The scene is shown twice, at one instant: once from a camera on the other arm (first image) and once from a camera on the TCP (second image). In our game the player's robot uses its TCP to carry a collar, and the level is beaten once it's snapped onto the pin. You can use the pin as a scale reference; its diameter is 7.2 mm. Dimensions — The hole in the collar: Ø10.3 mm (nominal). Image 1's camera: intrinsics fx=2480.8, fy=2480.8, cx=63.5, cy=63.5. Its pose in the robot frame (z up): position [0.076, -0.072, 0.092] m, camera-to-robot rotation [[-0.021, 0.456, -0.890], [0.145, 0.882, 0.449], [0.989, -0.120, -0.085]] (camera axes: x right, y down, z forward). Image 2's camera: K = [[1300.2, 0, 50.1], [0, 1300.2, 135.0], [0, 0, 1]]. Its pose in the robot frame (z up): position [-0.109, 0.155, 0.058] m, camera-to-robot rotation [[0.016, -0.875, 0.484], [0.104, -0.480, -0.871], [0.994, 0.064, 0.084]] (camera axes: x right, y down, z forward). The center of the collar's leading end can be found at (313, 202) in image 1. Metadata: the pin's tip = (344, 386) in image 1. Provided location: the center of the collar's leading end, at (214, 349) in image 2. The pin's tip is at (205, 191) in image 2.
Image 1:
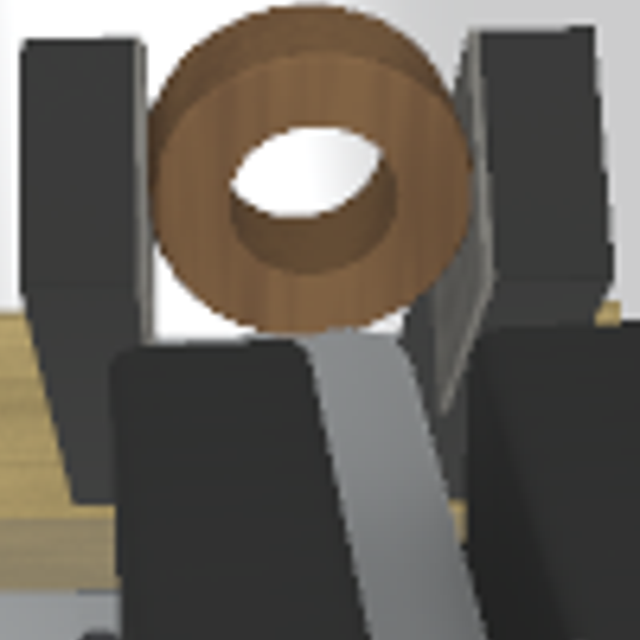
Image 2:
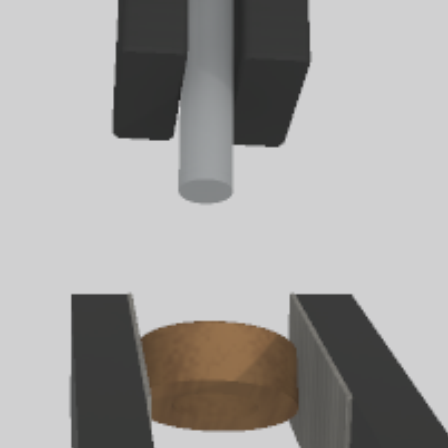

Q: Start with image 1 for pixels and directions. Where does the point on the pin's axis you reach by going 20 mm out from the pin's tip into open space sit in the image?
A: (300, 195)

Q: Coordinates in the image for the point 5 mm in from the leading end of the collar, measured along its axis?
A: (304, 162)

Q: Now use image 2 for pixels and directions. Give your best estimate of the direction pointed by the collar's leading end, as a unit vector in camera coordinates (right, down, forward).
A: [0.07, -0.87, 0.49]

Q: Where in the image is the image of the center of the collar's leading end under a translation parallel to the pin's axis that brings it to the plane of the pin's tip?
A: (215, 184)

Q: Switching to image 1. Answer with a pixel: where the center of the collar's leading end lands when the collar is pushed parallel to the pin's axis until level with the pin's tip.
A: (365, 419)

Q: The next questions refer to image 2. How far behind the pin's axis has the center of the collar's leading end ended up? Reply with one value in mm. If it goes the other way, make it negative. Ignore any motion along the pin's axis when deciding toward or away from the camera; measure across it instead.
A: -2.0

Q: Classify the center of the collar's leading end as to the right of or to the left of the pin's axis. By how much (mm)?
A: right, 1.3 mm

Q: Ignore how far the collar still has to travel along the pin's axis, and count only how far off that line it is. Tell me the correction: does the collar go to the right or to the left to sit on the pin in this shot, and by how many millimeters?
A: To the left, 1.3 millimeters

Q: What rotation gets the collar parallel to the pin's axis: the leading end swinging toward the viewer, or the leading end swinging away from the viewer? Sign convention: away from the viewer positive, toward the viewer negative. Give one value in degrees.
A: 0.0

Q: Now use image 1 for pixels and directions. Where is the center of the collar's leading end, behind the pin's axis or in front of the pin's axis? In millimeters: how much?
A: behind, 2.3 mm

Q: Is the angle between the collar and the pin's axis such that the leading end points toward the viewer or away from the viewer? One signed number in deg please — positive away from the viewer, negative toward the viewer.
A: 0.0
